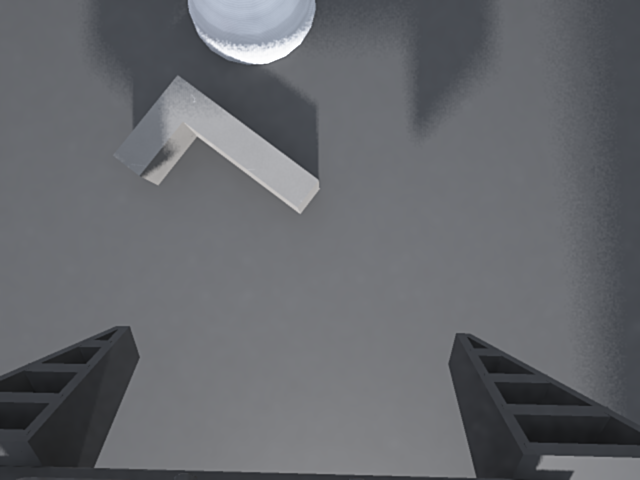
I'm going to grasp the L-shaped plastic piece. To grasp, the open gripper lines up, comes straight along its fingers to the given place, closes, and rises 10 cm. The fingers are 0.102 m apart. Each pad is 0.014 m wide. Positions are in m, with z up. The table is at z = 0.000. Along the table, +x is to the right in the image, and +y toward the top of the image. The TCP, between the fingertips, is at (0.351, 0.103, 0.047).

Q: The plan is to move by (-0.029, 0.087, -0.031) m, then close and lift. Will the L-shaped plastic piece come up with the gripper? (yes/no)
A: no

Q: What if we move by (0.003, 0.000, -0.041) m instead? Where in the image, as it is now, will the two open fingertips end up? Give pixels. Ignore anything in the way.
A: (189, 324) and (428, 329)

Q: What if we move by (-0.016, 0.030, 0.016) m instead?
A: (57, 246) and (412, 253)

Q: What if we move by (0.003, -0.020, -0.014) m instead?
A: (160, 392) and (448, 398)

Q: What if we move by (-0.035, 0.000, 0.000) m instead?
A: (28, 341) and (342, 348)

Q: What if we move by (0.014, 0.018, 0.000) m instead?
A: (179, 286) and (494, 292)
